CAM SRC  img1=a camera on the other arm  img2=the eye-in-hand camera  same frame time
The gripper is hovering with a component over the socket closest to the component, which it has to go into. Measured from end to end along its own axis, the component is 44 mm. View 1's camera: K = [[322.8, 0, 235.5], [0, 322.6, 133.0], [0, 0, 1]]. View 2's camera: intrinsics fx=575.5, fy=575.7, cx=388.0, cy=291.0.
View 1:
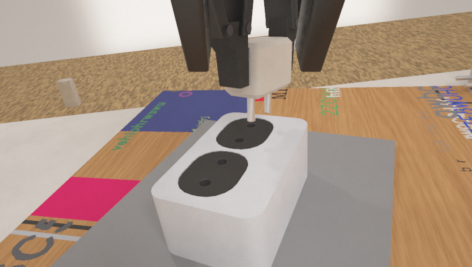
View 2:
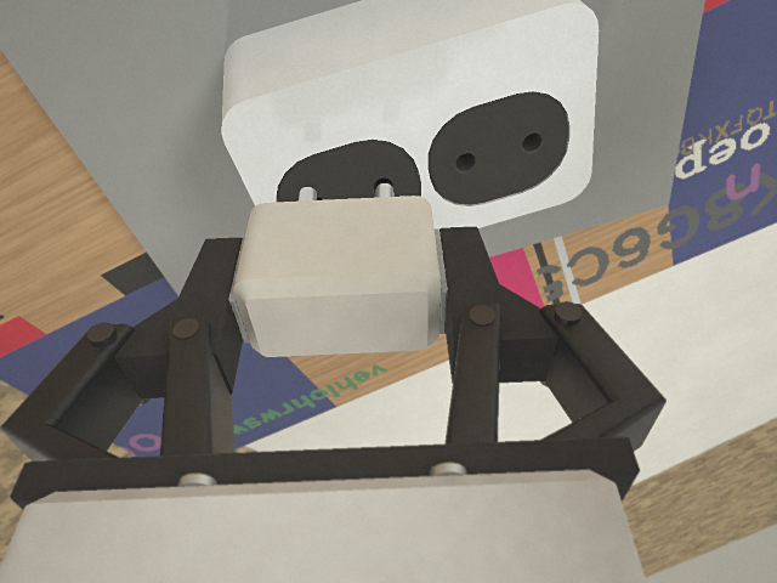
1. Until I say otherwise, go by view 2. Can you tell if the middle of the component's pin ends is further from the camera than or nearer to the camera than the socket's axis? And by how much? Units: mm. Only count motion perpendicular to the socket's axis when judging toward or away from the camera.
nearer, 10.7 mm

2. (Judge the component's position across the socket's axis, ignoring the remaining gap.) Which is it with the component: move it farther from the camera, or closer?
Move it farther from the camera, 10.7 mm.

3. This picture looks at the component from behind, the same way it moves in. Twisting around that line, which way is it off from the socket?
Clockwise.

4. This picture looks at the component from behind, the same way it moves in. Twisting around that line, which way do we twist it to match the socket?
Counterclockwise.

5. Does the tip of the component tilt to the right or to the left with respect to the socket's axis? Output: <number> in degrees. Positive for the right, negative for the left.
+9

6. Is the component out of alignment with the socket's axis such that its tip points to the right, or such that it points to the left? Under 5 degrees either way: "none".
right

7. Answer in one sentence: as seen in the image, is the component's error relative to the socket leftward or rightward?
Its error is leftward.
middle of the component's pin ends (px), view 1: (259, 116)
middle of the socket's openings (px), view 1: (245, 132)
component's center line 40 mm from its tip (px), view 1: (259, 47)
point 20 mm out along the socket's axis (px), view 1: (242, 102)
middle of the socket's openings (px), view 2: (350, 197)
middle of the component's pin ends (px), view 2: (346, 191)
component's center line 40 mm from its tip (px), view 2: (341, 311)
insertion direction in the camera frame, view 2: [-0.18, -0.69, 0.70]
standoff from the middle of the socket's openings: 11.9 mm
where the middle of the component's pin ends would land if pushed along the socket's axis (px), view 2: (340, 165)
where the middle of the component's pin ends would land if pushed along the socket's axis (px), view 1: (261, 134)
